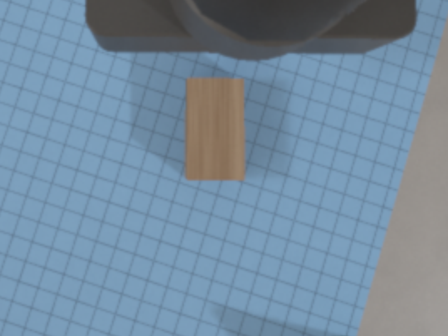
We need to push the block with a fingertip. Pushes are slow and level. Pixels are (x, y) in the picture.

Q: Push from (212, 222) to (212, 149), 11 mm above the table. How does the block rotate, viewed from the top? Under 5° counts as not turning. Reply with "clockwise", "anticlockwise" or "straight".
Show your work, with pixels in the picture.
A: In the picture, it goes mostly up.
The center of mass is at (213, 129).
The push's line passes through the center of mass.
Pushing up, through the center of mass, slides it with almost no turn.
Answer: straight
